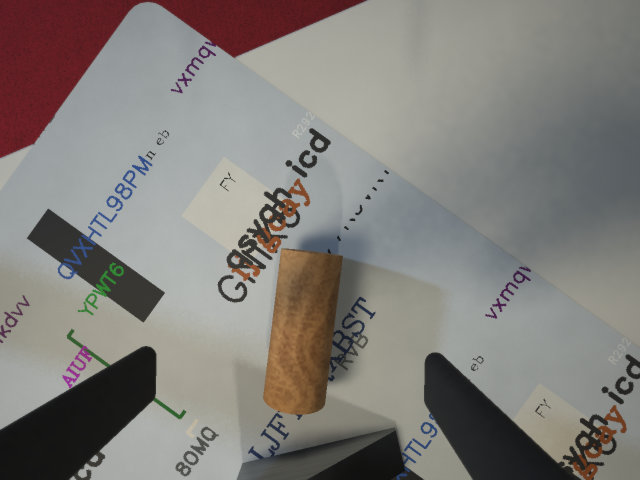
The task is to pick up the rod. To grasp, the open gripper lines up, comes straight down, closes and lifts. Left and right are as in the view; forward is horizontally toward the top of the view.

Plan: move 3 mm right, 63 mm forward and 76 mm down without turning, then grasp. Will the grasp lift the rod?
No

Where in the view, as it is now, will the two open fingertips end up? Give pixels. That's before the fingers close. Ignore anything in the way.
[226, 213] and [388, 216]

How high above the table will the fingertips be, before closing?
7 mm
